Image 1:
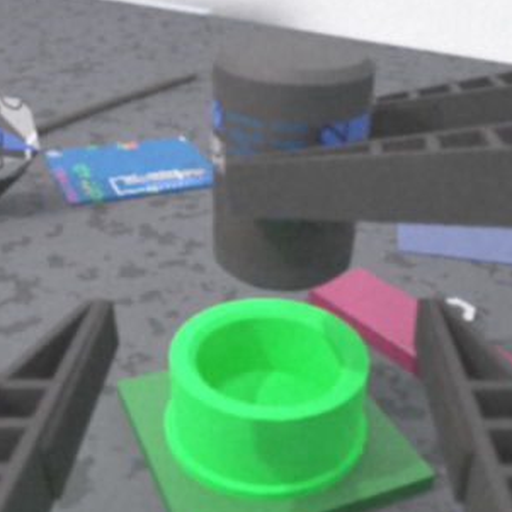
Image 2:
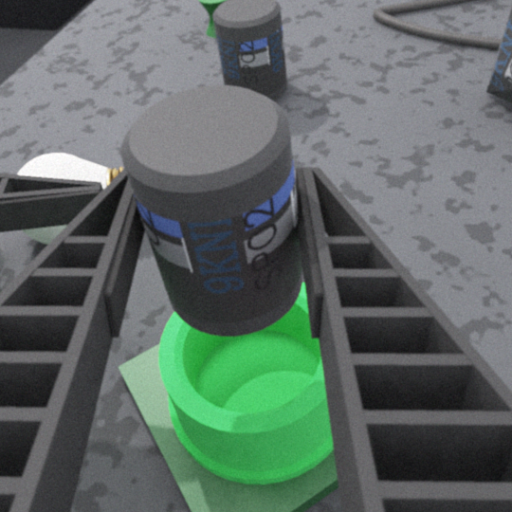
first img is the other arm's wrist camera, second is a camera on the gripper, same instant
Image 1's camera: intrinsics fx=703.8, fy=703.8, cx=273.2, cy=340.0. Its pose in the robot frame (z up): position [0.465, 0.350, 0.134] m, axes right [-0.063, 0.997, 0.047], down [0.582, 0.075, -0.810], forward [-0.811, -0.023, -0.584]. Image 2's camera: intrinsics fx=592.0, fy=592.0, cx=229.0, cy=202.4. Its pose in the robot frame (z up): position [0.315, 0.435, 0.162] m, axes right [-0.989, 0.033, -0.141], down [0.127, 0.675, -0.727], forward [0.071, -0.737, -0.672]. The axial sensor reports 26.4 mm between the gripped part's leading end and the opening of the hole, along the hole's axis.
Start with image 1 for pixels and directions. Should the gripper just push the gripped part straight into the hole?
Yes. It's lined up and straight, so push it straight in.

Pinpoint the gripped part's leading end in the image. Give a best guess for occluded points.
x=282, y=259

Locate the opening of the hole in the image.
x=270, y=352

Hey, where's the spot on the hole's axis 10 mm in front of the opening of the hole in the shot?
x=271, y=318

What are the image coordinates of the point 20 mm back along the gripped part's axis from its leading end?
x=287, y=175

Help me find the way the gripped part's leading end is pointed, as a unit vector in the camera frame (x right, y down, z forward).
[-0.05, 0.81, 0.58]

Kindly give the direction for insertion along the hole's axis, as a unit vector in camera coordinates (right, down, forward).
[-0.05, 0.81, 0.58]

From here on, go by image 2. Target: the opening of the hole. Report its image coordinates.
x=249, y=343

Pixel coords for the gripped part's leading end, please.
x=235, y=284

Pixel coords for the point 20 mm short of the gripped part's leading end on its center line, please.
x=223, y=223

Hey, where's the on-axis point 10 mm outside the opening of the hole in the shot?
x=245, y=320

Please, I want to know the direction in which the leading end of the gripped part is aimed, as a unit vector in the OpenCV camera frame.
[0.14, 0.73, 0.67]

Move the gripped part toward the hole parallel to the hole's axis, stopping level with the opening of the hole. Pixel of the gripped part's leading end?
x=249, y=348

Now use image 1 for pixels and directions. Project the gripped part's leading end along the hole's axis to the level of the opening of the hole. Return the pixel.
x=276, y=353
